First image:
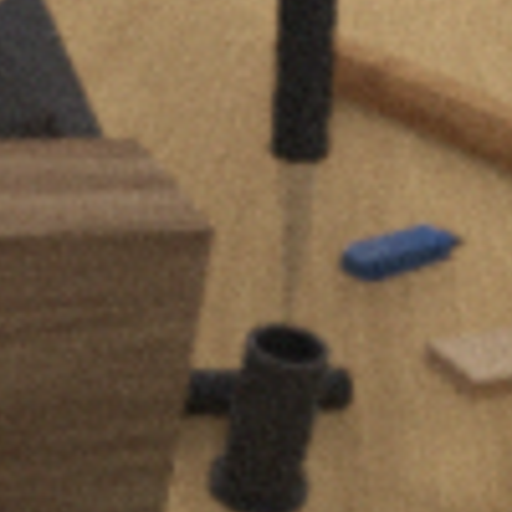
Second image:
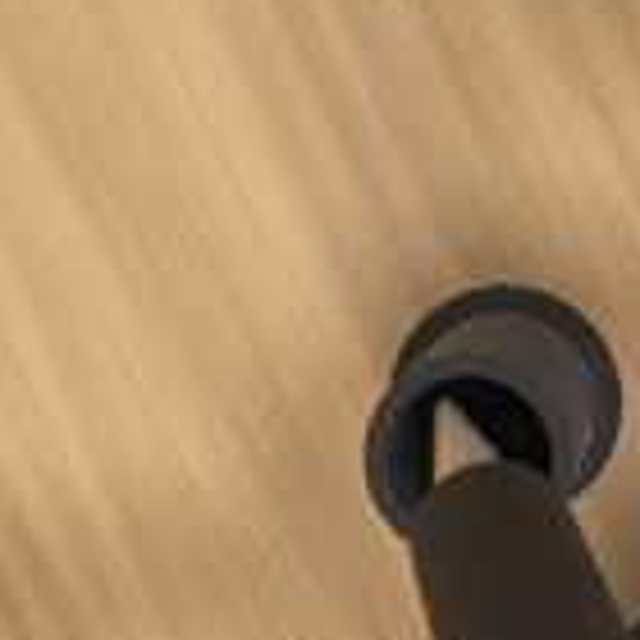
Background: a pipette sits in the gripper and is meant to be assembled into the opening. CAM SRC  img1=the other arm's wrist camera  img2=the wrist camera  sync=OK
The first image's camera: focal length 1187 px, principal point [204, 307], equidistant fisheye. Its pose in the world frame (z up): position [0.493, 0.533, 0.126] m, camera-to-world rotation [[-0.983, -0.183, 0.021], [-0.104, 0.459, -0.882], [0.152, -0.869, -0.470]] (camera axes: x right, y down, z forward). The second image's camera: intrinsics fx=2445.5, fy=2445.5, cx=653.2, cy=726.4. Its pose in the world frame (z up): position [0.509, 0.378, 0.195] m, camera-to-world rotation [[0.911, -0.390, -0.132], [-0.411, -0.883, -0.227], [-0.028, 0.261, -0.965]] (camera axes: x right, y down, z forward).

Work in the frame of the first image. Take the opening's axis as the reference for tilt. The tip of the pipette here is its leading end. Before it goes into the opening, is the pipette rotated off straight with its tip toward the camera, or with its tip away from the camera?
It's rotated with its tip toward the camera.

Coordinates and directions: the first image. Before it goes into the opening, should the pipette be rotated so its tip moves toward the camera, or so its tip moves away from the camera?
It should be rotated so its tip moves away from the camera.

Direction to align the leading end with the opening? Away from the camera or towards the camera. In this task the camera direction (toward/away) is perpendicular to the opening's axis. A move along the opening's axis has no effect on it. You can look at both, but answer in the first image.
Away

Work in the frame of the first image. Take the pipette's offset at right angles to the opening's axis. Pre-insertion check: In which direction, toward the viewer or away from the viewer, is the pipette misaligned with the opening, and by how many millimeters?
Toward the viewer, 4 mm

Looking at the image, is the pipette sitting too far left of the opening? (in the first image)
Yes

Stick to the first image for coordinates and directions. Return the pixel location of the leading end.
[288, 325]

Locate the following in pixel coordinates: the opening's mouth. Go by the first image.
[288, 345]

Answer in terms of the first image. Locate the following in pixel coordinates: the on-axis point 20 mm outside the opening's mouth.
[312, 237]

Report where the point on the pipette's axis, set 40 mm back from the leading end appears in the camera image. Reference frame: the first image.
[303, 75]

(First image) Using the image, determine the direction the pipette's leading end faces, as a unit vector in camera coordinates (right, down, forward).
[-0.04, 0.96, 0.28]

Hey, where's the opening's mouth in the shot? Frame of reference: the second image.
[469, 460]

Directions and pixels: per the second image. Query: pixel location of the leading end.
[445, 410]

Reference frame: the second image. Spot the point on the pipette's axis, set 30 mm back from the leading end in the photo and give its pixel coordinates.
[497, 553]

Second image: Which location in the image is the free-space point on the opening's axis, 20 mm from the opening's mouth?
[436, 512]

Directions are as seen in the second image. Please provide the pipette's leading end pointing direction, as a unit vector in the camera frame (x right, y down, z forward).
[-0.17, -0.38, 0.91]

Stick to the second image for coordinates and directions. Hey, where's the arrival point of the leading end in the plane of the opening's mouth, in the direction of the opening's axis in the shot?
[455, 398]

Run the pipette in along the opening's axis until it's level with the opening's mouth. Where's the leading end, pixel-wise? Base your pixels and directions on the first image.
[282, 356]

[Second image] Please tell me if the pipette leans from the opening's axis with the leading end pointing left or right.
Left

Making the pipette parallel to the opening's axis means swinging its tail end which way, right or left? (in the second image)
Left

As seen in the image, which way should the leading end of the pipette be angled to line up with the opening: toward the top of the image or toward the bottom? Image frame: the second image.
bottom

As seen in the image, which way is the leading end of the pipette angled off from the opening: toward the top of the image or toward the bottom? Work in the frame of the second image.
top
